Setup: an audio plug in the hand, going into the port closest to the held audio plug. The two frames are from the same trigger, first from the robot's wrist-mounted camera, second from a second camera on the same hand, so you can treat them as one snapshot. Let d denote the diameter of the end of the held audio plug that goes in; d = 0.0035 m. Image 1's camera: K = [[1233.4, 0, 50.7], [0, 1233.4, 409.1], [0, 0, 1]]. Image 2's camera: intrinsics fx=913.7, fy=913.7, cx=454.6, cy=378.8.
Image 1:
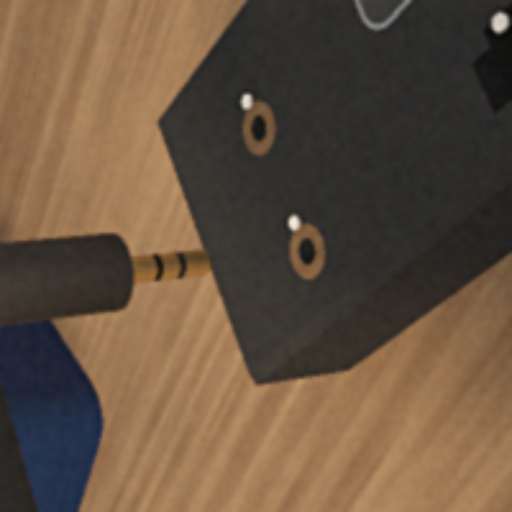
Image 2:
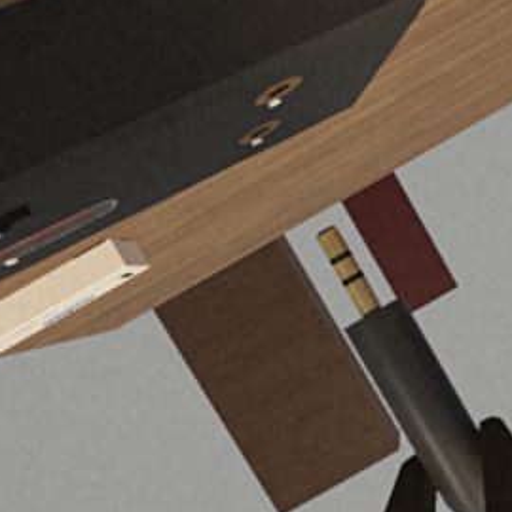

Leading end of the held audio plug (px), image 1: (206, 262)
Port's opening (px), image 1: (307, 251)
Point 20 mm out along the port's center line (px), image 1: (189, 264)
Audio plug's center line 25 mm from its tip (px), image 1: (36, 280)
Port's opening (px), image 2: (278, 90)
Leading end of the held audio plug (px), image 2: (324, 229)
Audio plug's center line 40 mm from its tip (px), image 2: (458, 461)
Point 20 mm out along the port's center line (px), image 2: (347, 210)
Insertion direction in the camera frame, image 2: [-0.49, -0.86, -0.14]
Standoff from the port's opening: 21.1 mm
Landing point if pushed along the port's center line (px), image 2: (249, 99)
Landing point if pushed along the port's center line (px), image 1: (333, 248)
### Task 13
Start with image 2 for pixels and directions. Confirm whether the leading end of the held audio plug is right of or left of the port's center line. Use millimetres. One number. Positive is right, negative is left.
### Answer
-4.3
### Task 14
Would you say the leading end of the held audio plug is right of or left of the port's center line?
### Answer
Left
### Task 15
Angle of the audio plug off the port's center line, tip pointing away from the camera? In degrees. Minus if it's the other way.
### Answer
0.0
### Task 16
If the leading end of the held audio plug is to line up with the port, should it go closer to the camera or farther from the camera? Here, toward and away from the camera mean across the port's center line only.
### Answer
Farther
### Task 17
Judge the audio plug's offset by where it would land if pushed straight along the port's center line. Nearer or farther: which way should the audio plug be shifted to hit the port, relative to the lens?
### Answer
Farther
